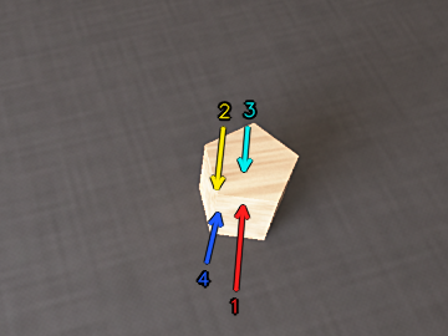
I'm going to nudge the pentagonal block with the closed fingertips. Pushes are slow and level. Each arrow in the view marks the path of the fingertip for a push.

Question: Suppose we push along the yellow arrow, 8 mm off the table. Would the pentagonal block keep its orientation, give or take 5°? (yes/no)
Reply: no
